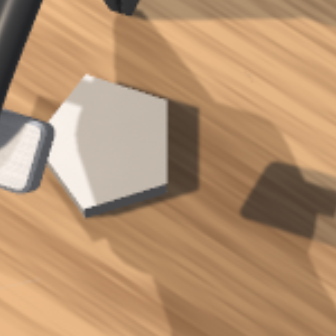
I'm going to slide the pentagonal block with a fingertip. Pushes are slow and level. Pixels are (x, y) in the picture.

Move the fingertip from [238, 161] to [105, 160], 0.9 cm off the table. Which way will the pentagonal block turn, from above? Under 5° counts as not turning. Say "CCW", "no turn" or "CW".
CW
